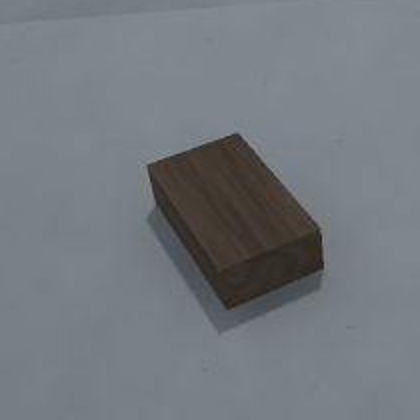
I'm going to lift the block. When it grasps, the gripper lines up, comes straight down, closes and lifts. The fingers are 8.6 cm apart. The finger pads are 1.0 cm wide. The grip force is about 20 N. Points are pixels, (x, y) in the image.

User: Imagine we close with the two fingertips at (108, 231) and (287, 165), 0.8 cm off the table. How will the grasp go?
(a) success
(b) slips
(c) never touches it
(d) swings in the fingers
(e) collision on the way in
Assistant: a
